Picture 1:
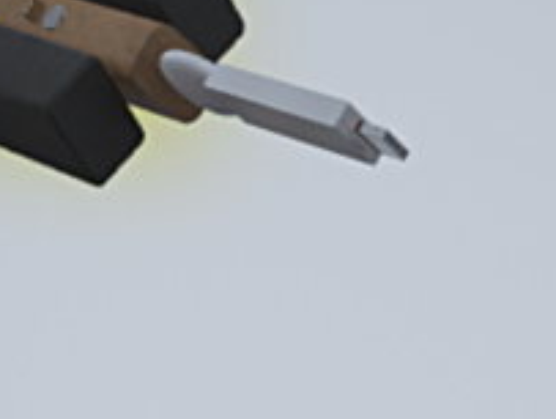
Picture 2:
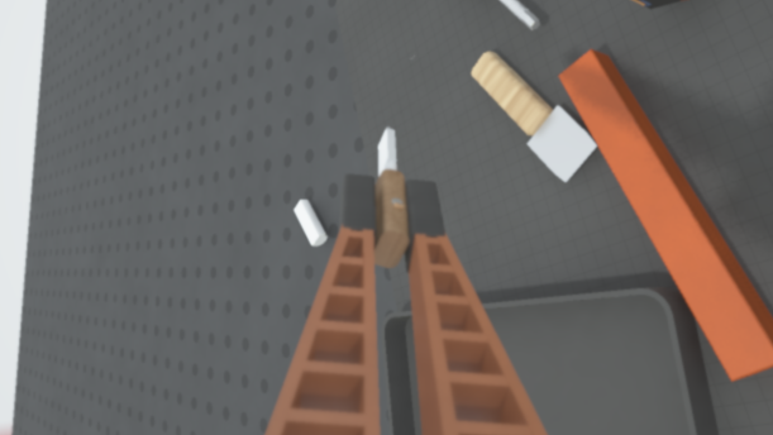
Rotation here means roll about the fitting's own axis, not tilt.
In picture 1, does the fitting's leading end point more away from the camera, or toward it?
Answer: Toward
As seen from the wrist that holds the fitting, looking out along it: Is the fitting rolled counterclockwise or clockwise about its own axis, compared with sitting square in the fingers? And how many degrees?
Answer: Clockwise, 15°
